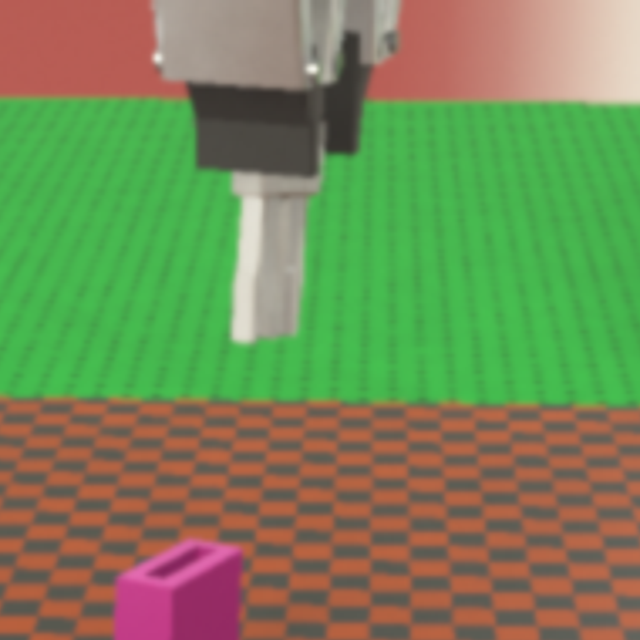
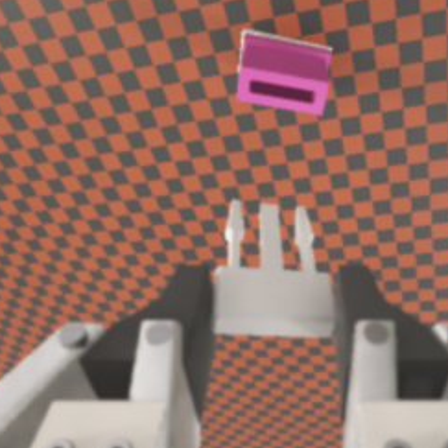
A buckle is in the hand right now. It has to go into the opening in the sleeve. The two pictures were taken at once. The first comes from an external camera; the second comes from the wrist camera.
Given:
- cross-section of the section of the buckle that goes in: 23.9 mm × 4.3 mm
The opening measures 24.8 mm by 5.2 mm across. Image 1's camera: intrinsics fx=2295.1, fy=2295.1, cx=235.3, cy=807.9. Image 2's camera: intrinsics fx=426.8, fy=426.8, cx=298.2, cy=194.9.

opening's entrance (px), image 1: (180, 562)
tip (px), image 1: (264, 337)
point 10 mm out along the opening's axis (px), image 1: (182, 515)
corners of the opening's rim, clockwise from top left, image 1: (141, 575), (196, 545), (218, 549), (164, 579)
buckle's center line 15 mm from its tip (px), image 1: (271, 259)
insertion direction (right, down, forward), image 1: [-0.04, 0.92, 0.39]
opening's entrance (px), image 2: (282, 92)
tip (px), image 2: (268, 209)
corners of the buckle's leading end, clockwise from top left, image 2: (232, 199), (305, 206), (302, 217), (231, 211)
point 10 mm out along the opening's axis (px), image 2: (281, 103)
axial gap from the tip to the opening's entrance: 49.0 mm
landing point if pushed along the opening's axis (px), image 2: (275, 132)
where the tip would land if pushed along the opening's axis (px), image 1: (254, 575)

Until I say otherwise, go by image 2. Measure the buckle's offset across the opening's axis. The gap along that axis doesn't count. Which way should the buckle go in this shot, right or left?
It should go right.

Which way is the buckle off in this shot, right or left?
It's off to the left.

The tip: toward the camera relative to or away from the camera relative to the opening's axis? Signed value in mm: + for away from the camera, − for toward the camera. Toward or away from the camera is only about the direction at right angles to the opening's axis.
16.8

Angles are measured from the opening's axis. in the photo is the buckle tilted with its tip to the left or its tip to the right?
left

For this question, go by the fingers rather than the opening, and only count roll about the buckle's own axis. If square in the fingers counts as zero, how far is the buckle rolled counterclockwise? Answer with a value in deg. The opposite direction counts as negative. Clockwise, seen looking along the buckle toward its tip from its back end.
-11

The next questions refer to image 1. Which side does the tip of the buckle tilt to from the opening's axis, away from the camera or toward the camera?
toward
